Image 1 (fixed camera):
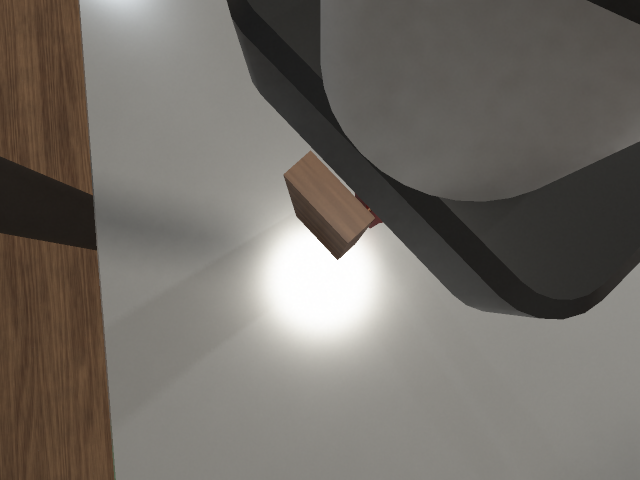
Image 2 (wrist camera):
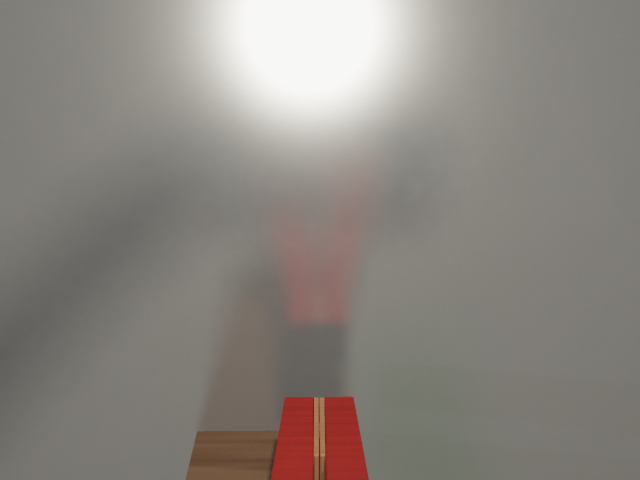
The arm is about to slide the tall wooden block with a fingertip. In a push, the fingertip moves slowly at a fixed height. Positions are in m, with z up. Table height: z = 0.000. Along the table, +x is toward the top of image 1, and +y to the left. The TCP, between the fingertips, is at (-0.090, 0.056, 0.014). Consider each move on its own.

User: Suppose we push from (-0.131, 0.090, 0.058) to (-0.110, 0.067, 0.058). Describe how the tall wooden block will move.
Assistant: It starts to tip over.

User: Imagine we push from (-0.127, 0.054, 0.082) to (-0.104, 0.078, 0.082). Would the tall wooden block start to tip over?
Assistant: Yes.
